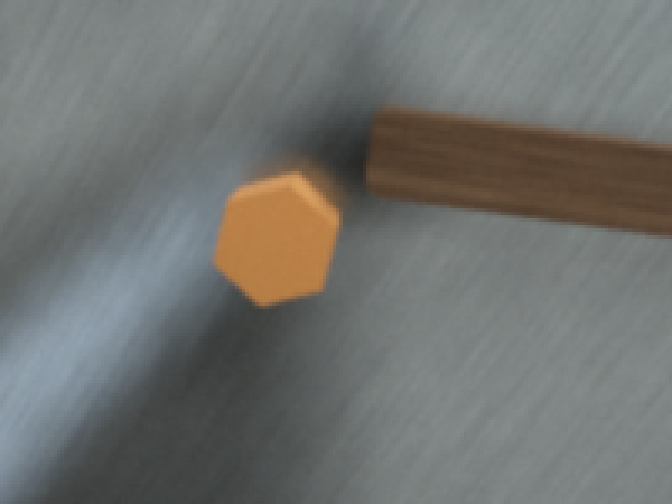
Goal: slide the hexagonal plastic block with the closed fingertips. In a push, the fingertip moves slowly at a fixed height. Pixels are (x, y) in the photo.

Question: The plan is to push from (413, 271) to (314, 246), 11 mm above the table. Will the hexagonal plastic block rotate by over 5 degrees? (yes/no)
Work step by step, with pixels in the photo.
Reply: In the photo, it goes mostly left.
The center of mass is at (279, 237).
The push's line passes through the center of mass.
Pushing left, through the center of mass, slides it with almost no turn.
Answer: no
